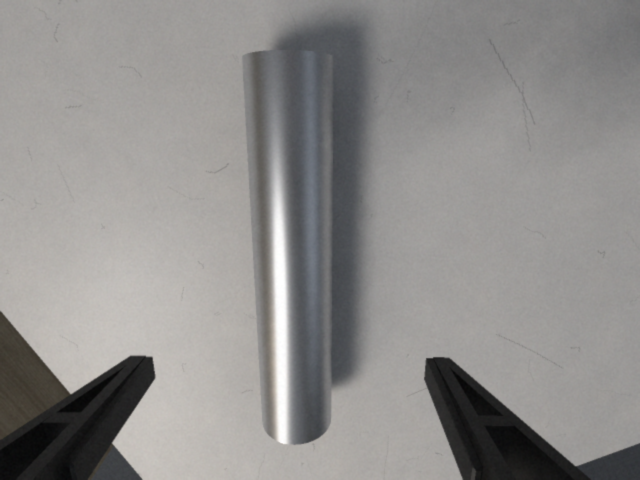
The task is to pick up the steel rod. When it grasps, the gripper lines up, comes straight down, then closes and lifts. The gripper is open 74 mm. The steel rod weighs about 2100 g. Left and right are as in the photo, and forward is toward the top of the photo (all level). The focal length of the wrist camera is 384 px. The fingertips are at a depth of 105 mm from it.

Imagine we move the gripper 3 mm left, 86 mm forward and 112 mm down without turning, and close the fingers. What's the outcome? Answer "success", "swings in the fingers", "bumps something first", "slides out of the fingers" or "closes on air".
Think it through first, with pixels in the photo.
Open fingertips: [224, 77] and [375, 76]
Their height above the table: 8 mm
Way in: clear.
The fingers overlap it by 34 mm from their tips.
Width at the pads: 41 mm
Once gripped, the pads press on it head-on.
Weight: about 2100 g
Center of mass: [293, 263], 92 mm horizontally from the middle of where it's gripped
That's more twist than the pads can resist.
Answer: swings in the fingers
